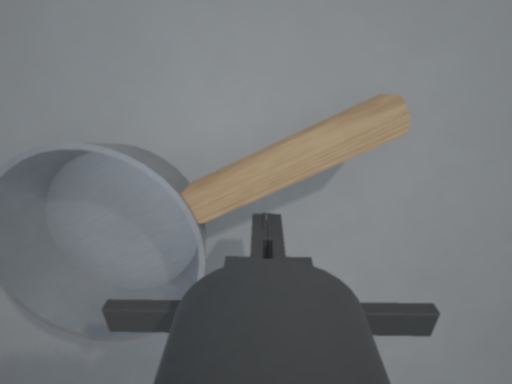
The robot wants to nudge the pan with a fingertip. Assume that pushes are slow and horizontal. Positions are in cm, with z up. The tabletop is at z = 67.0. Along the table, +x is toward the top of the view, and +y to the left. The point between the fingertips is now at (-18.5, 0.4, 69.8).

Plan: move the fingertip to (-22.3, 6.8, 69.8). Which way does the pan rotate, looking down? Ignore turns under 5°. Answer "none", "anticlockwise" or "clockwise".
clockwise
